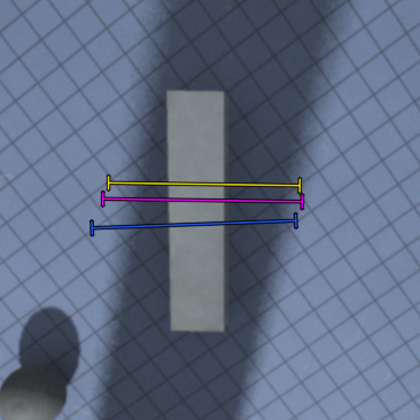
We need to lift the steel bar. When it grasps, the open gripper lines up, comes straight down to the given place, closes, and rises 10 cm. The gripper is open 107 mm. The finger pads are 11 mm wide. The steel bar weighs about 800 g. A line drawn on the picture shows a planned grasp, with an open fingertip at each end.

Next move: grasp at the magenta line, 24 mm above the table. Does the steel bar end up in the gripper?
Yes
